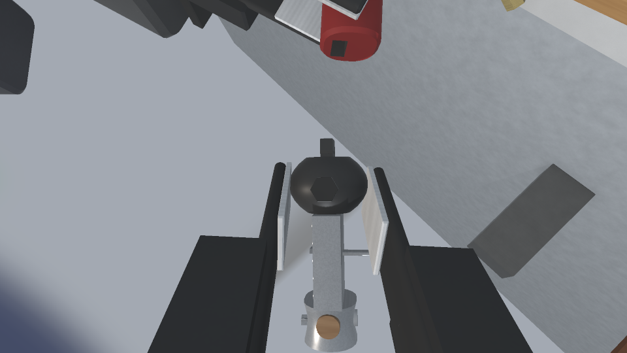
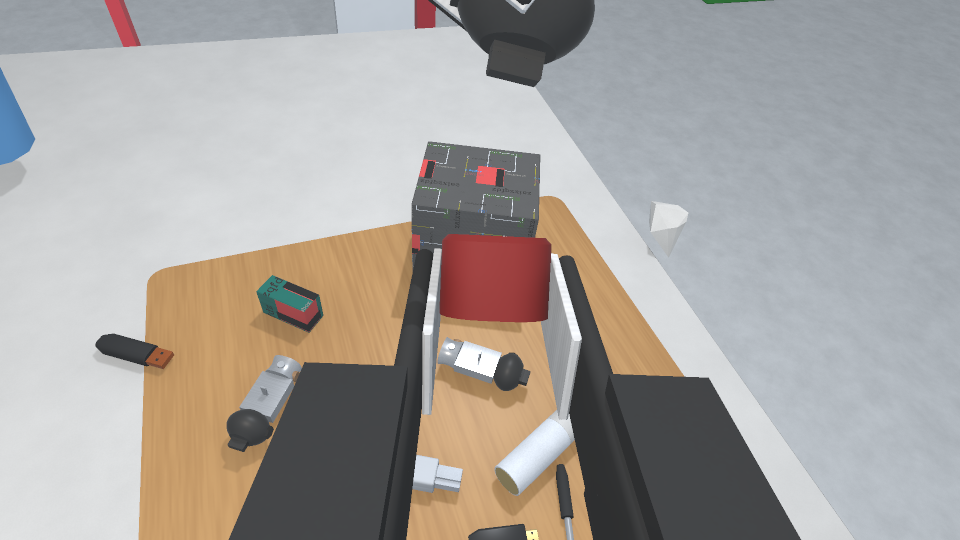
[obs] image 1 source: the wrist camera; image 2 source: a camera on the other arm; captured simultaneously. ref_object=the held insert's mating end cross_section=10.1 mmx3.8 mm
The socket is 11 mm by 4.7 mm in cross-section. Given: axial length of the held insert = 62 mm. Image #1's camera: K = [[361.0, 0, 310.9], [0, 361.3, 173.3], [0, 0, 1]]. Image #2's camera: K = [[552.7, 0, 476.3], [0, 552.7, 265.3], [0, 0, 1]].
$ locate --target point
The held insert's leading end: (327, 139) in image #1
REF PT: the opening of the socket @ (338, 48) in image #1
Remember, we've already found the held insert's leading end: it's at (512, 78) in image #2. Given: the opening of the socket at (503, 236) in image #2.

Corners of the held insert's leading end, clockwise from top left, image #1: (320, 138), (332, 138), (334, 140), (323, 140)
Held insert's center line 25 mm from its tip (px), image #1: (329, 219)
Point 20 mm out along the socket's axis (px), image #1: (335, 108)
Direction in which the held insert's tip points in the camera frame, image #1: [-0.02, -1.00, -0.01]
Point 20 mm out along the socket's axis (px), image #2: (508, 133)
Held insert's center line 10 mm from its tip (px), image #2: (521, 27)
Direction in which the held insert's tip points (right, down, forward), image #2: [-0.17, 0.98, -0.03]
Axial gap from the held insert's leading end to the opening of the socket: 30.0 mm
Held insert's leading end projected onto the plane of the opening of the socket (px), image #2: (505, 236)
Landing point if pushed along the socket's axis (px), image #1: (332, 48)
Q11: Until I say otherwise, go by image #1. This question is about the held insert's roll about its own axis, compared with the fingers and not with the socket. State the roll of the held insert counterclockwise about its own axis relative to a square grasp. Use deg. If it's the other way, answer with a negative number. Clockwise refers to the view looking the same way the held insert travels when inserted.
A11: 8.2
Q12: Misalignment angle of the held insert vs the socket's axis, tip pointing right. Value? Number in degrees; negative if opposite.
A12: -4.1
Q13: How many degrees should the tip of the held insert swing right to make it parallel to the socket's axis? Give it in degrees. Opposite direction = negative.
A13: 4.1
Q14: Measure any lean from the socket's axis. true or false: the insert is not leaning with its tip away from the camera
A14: true
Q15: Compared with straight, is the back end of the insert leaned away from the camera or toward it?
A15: Away from the camera
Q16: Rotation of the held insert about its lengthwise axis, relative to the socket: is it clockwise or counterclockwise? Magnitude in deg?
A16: 8.5° counterclockwise
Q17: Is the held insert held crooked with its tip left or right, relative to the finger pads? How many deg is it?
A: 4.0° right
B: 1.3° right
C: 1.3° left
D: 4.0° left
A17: D
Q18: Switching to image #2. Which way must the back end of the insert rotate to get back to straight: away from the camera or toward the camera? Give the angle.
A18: Toward the camera, 5.2°
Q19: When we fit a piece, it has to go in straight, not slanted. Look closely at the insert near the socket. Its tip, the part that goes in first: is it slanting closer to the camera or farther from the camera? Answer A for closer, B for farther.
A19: A
